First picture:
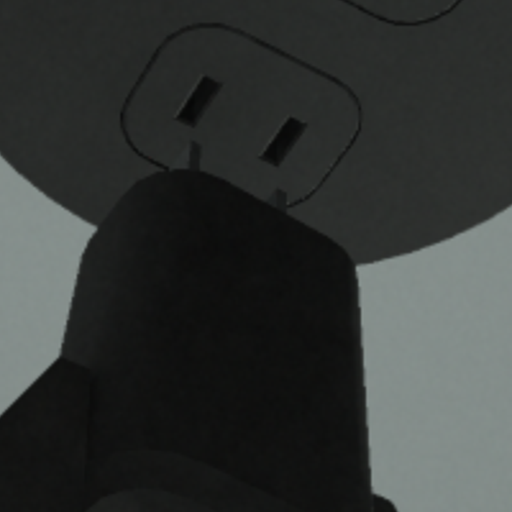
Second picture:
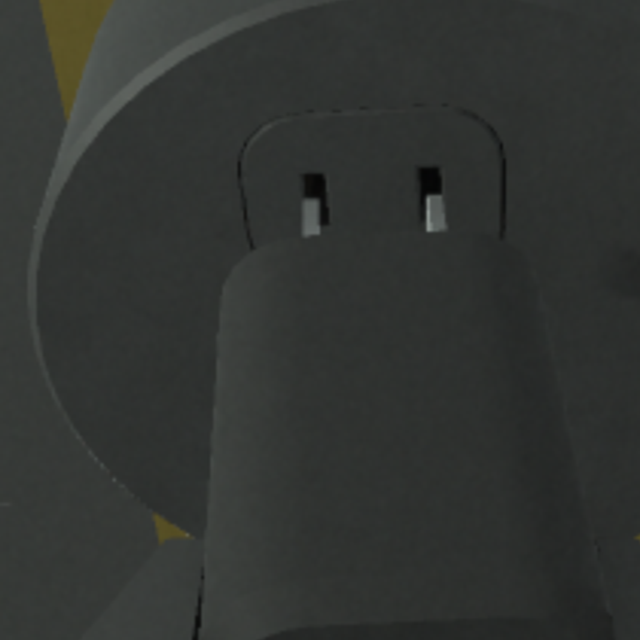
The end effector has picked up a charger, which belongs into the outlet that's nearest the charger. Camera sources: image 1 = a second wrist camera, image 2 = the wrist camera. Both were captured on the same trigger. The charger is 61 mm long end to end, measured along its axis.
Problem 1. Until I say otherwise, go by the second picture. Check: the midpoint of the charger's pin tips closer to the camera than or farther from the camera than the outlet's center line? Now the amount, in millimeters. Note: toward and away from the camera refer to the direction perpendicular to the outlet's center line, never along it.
closer, 3.6 mm
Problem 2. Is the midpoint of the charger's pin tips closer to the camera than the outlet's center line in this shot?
yes
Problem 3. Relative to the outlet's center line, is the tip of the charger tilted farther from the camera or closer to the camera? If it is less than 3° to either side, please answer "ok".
ok
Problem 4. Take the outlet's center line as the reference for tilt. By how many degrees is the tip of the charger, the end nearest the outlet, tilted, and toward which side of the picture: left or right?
2.5° to the left
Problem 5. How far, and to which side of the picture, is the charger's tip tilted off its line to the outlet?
2.5° to the left
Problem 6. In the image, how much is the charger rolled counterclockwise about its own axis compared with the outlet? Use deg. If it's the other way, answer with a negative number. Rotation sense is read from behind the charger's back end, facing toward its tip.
-3.3
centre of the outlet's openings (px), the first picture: (241, 121)
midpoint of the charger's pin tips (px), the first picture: (226, 182)
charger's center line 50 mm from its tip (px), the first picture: (202, 492)
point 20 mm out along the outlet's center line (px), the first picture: (242, 216)
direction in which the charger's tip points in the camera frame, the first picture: [0.06, -0.57, 0.82]
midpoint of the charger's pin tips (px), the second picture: (372, 220)
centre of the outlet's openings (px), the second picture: (374, 199)
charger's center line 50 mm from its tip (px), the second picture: (401, 593)
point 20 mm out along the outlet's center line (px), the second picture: (374, 313)
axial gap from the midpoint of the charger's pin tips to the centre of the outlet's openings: 9.1 mm
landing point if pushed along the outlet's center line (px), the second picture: (372, 171)
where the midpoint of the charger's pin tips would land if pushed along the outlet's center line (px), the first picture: (226, 141)
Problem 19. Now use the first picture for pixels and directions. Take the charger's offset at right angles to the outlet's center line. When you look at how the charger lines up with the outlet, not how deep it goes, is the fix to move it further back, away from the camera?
No
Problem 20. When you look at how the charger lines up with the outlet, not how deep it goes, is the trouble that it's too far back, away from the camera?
Yes
